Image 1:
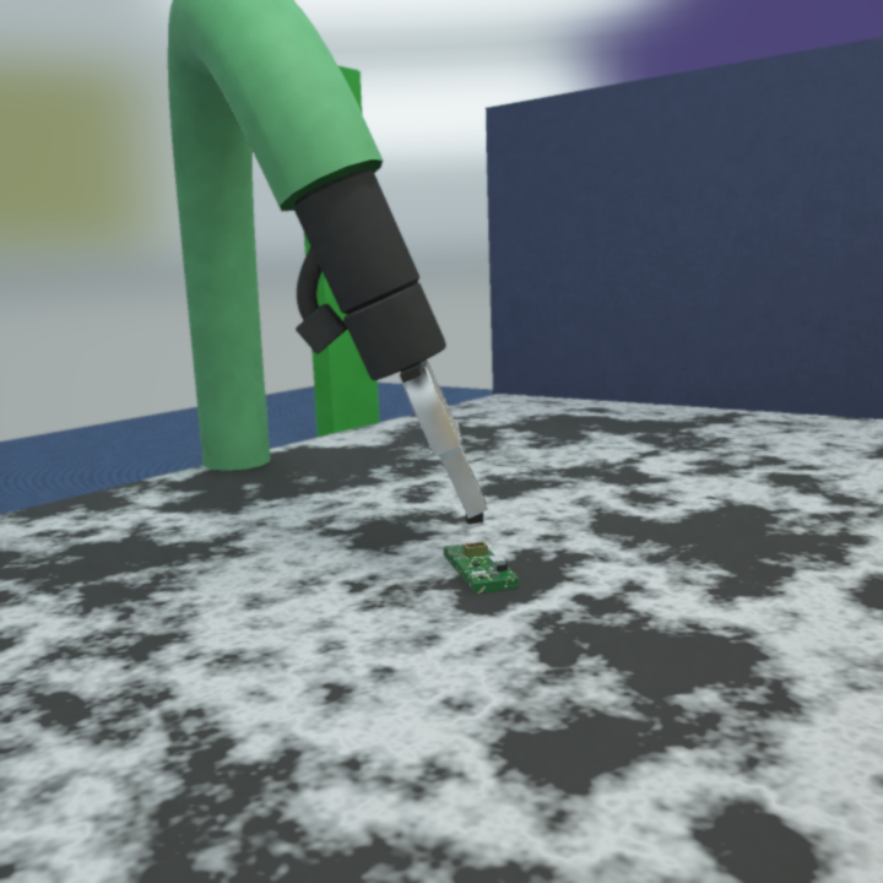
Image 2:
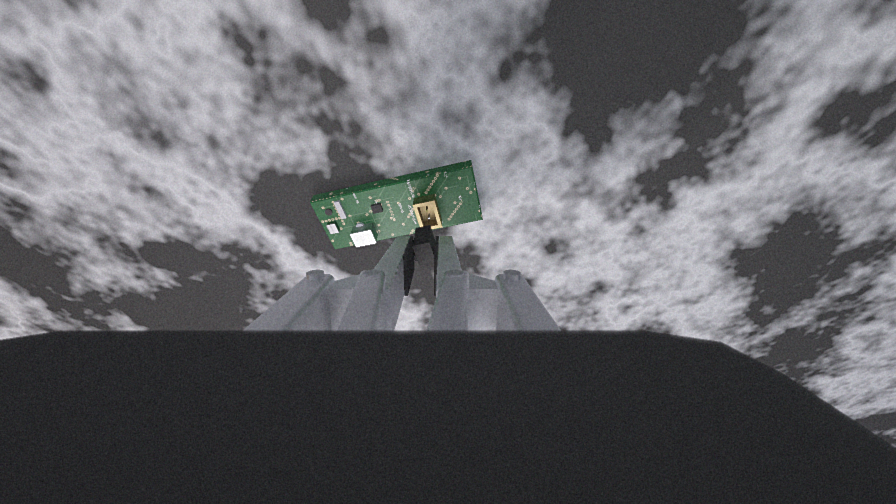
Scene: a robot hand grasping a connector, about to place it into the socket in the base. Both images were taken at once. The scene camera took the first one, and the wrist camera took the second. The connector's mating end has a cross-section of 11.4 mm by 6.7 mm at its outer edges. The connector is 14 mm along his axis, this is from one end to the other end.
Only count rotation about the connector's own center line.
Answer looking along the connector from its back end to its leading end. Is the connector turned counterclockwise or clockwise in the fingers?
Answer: Counterclockwise

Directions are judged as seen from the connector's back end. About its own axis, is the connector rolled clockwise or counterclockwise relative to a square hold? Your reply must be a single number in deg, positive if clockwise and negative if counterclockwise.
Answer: -13

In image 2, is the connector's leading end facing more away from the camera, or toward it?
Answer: Away
